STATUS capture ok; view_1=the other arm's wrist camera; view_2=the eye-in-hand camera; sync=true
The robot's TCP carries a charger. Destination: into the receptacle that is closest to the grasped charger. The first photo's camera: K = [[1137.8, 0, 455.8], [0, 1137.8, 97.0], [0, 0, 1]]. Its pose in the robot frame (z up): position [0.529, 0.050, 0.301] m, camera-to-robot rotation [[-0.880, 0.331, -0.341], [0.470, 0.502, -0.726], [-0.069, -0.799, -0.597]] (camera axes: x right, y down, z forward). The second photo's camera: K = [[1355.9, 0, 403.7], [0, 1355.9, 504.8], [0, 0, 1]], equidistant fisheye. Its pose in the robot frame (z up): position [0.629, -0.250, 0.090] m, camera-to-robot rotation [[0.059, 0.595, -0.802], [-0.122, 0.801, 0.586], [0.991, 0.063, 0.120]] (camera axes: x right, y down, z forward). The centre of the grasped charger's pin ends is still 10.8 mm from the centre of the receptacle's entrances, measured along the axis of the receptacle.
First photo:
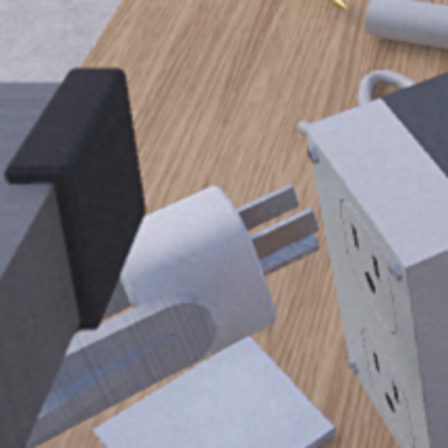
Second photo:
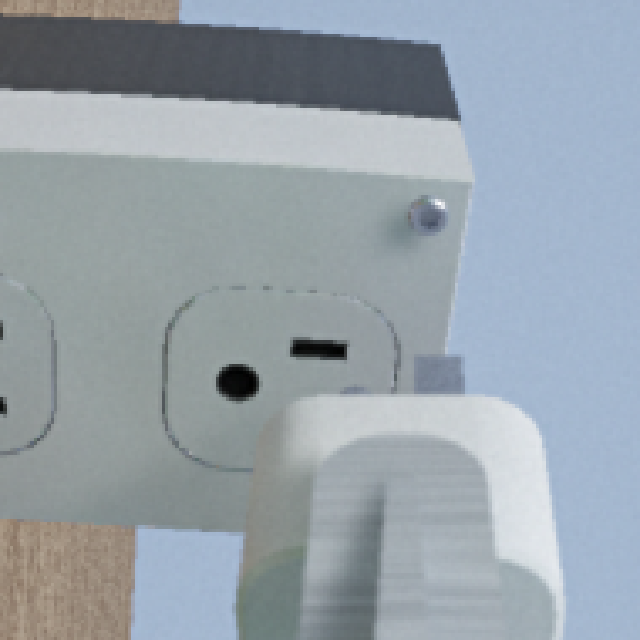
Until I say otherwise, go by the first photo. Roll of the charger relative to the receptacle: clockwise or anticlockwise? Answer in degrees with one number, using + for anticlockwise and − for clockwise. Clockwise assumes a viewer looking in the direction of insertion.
7.1
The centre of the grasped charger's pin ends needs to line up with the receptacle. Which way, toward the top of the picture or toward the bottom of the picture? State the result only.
down
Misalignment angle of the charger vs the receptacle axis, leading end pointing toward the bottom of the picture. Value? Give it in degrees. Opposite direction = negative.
-3.9
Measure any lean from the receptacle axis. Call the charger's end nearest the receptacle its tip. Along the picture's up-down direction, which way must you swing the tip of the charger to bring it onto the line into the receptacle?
Downward
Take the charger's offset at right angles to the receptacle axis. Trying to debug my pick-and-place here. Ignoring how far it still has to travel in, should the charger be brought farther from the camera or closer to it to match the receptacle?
Farther
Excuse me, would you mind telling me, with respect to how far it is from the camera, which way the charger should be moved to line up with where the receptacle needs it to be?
Farther from the camera
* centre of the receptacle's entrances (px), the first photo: (367, 266)
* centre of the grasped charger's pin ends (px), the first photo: (310, 222)
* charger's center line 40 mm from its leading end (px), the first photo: (158, 296)
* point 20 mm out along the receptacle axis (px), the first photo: (295, 297)
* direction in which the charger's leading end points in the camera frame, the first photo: [0.85, -0.39, 0.34]
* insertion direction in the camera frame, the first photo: [0.88, -0.33, 0.34]
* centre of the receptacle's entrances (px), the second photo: (279, 385)
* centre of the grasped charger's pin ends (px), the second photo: (399, 398)
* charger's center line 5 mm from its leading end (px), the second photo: (399, 420)
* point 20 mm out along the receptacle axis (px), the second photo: (276, 466)
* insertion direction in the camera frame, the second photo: [-0.06, -0.59, 0.80]
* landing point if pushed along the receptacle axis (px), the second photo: (395, 358)
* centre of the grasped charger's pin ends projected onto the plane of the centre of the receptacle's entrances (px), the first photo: (350, 206)
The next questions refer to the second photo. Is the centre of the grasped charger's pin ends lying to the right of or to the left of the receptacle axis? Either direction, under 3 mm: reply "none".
right
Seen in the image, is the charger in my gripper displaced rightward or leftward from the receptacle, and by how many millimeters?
Rightward, 16.5 mm
